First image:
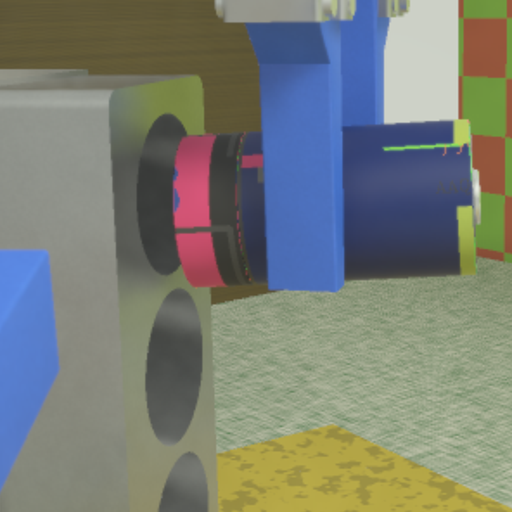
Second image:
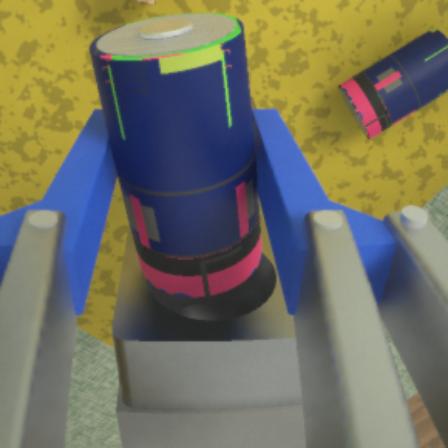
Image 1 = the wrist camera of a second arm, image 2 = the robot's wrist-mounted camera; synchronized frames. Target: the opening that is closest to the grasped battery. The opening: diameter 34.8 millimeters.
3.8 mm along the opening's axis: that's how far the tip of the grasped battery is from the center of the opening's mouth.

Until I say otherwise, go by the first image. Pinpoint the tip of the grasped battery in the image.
(190, 211)

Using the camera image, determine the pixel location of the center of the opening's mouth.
(168, 194)

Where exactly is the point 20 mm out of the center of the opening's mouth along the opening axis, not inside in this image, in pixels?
(257, 196)

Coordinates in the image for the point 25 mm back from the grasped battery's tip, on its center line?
(304, 205)

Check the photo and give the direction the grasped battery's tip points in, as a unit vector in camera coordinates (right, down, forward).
[-0.99, 0.05, 0.10]

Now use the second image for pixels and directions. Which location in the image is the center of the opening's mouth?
(211, 274)

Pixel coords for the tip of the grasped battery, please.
(200, 253)

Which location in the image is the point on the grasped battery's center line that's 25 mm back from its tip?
(188, 176)

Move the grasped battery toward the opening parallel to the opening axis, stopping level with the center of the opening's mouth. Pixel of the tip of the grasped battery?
(200, 264)

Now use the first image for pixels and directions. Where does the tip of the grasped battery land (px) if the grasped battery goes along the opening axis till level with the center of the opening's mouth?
(174, 211)

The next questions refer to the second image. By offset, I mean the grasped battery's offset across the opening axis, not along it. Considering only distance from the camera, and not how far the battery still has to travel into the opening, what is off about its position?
It is too far from the camera

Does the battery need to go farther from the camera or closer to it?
Closer to the camera, by 3.9 mm.

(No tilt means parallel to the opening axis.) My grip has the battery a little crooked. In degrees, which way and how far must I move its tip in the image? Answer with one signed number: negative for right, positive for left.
8°

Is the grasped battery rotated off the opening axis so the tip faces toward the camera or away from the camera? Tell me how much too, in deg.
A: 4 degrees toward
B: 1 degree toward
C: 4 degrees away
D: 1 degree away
C

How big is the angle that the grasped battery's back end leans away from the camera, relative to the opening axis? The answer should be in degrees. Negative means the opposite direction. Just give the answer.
-4

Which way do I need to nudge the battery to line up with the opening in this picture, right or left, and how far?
Right, 3.0 mm

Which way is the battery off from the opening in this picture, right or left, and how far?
Left, 3.0 mm

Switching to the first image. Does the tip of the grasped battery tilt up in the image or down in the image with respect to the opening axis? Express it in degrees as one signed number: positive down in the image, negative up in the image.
4

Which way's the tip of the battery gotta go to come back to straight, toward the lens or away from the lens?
Away

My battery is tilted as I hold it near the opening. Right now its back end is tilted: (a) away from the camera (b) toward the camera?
a
